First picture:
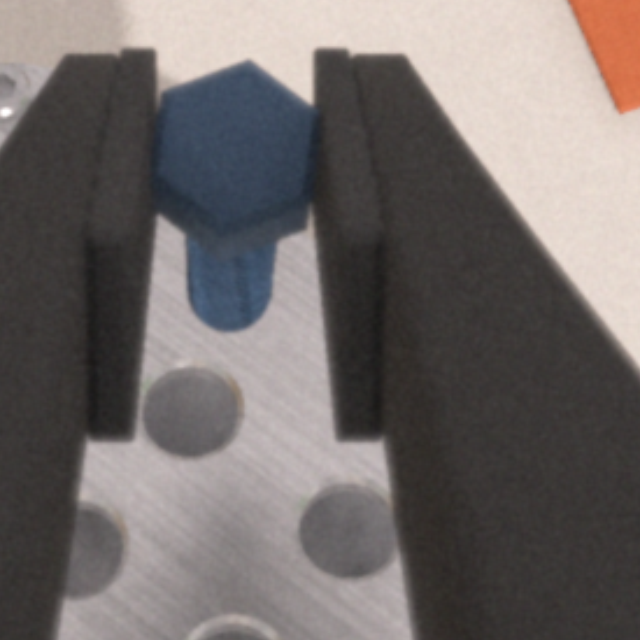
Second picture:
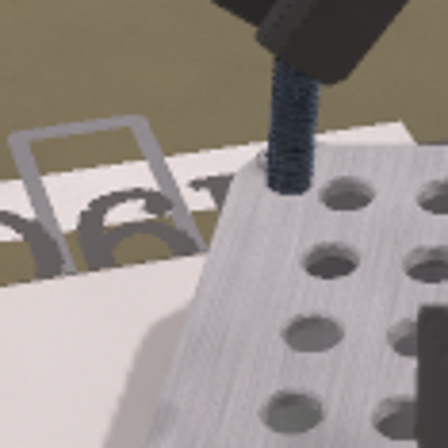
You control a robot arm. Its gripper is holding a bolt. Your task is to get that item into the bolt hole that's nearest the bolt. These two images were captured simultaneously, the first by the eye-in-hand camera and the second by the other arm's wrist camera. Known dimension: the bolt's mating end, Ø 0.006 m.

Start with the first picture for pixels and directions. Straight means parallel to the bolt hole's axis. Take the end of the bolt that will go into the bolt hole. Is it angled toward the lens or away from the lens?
Away from the lens
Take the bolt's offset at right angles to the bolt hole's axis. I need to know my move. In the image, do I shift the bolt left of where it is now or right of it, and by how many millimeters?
Left of it, 3.1 mm
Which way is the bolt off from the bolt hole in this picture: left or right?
right
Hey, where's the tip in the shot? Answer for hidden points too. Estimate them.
[229, 292]
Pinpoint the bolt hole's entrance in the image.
[189, 408]
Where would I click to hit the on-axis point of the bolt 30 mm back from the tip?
[235, 159]
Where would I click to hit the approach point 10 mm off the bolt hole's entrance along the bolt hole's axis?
[187, 357]
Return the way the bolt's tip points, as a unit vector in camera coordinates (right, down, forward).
[-0.01, 0.35, 0.94]
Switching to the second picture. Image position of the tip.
[288, 185]
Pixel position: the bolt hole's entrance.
[312, 331]
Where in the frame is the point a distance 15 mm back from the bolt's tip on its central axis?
[296, 76]
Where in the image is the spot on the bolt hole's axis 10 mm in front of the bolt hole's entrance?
[306, 271]
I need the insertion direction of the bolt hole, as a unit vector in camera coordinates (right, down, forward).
[0.12, 0.77, 0.63]
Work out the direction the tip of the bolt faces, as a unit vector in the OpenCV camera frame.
[-0.03, 0.83, 0.56]
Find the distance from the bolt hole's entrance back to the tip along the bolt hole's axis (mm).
21.7 mm
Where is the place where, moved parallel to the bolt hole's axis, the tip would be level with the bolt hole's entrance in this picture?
[302, 318]
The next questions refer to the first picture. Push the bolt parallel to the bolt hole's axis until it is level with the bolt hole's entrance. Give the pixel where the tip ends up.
[229, 410]
